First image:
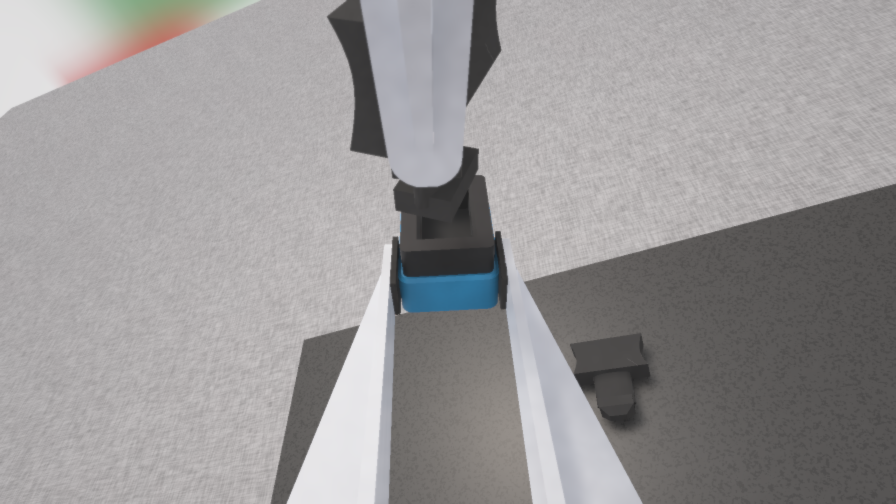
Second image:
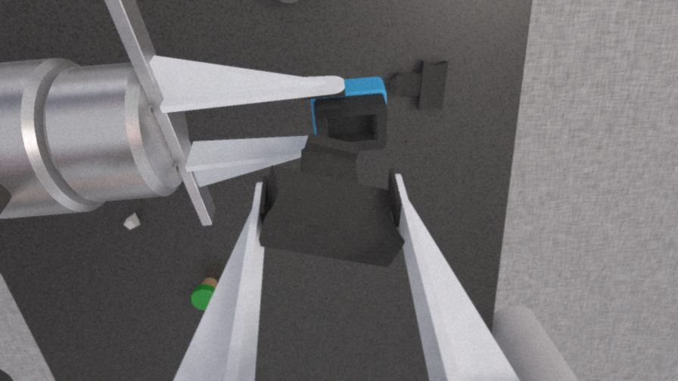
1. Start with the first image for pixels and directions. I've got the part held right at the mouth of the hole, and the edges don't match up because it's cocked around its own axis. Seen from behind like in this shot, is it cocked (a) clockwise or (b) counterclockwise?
a
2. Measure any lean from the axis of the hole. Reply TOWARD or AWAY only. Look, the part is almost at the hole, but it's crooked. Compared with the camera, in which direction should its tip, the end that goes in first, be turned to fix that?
TOWARD
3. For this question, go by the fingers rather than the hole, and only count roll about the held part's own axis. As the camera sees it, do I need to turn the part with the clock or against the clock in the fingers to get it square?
against
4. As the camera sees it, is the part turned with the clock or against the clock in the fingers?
with
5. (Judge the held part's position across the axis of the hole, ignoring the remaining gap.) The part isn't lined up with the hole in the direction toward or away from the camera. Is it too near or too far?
Too near
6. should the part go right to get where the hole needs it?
yes
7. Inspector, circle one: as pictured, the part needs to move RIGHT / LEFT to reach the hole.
Right
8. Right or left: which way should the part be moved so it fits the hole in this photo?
right
